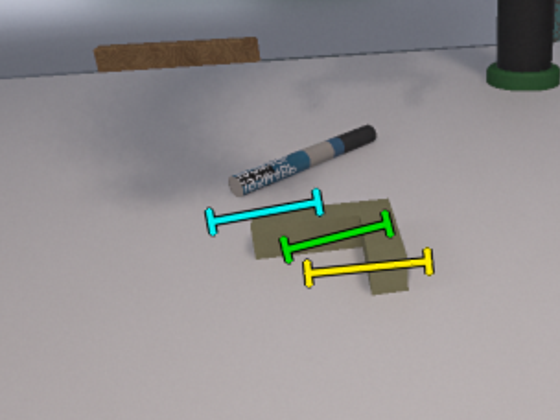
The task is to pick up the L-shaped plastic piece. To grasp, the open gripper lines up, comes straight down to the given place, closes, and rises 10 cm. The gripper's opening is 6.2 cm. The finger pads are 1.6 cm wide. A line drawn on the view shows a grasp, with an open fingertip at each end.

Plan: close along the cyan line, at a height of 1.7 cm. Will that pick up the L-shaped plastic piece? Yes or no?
No
